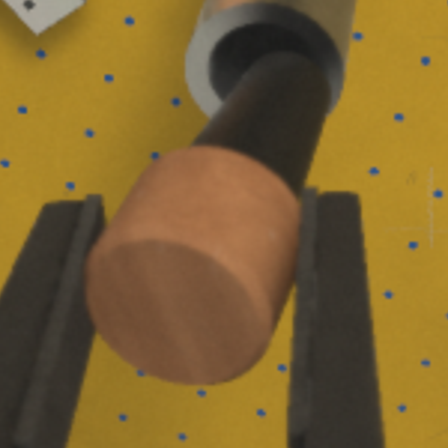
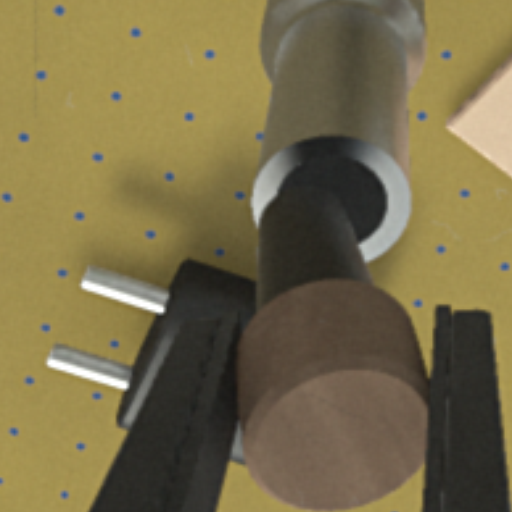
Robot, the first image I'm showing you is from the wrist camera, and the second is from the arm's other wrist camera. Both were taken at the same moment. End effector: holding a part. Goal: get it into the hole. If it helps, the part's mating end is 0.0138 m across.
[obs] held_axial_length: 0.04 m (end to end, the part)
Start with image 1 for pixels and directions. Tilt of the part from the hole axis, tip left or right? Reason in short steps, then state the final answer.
Tip at (288, 90)
30 mm back along its center line: (206, 247)
If it were straight, that would be at (252, 251)
The difference has a component of 45.8 px left
At about 9.86 px/mm, that's 45.8 / 9.86 = 4.6 mm
Its tail end leans asin(4.6 / 30) = 9° that way, so its tip points right
Answer: right
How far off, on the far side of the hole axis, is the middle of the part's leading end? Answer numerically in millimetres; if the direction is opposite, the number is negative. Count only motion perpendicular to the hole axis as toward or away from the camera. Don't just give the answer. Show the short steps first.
Image 1: tip at (288, 90), hole at (264, 72)
Image 2: tip at (302, 223), hole at (332, 203)
Let g be the gap along the axis, d the offset away from image 1's camera, and s the offset to the right in image 1
s ≈ 3.4 mm
In image 1 it looks 1.4 mm out along the axis: 0.54 g + 0.84 d - 0.02 s = 1.4
In image 2 it looks 2.6 mm out along the axis: 0.53 g - 0.84 d - 0.1 s = 2.6
Solving: g = 4.1 mm, d = -0.9 mm
Answer: -0.9
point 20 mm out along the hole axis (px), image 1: (239, 168)
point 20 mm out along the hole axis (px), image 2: (325, 297)
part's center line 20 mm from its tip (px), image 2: (320, 319)
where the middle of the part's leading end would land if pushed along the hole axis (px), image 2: (304, 205)
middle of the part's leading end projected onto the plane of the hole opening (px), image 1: (292, 72)
